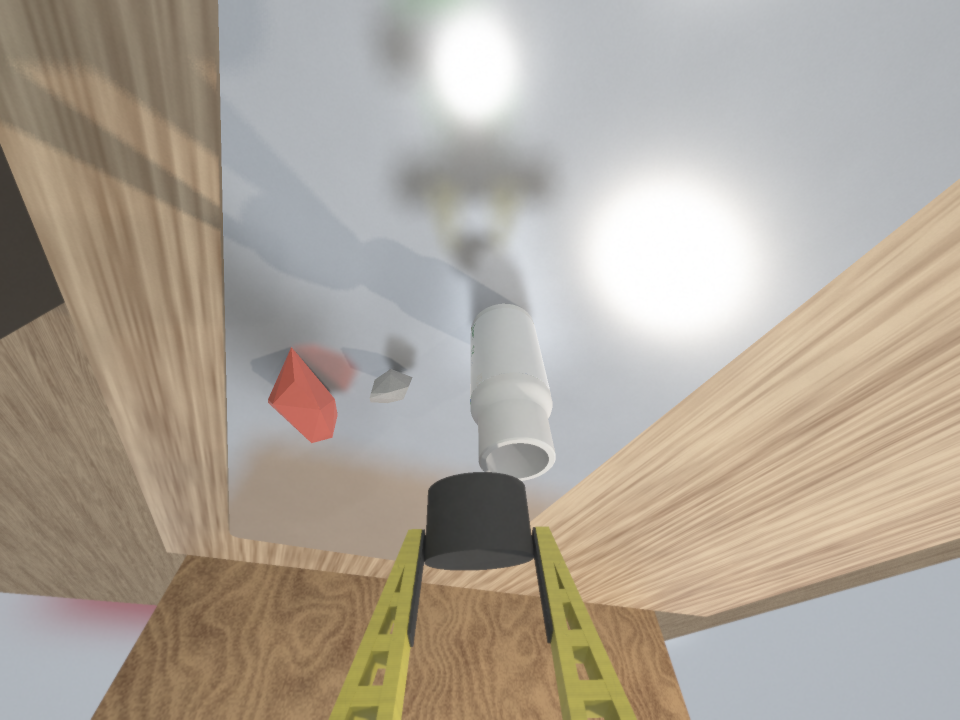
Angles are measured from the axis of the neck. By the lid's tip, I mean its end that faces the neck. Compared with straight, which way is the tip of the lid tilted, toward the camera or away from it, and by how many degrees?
Toward the camera, 9°
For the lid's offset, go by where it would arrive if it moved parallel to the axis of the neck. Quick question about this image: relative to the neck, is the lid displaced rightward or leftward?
It's displaced leftward.
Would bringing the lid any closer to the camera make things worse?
Yes
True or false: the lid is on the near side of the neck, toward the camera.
True
